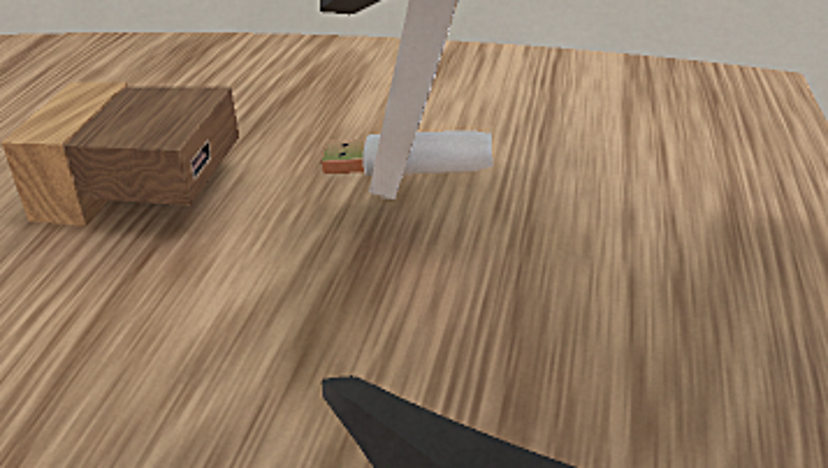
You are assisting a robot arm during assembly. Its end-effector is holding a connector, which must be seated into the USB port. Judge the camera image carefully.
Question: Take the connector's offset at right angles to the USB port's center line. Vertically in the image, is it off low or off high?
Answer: High
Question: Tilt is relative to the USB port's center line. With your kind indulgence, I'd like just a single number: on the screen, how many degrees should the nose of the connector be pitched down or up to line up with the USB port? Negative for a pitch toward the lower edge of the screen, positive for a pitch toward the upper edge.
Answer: +6°
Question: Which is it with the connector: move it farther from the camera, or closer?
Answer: Move it closer to the camera, 4.1 mm.
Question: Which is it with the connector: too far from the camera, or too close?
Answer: Too far from the camera, 4.1 mm.
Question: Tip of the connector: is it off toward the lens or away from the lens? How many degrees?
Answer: Toward the lens, 3°
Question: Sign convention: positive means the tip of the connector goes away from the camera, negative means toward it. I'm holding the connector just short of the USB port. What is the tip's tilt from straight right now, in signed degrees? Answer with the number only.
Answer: -3
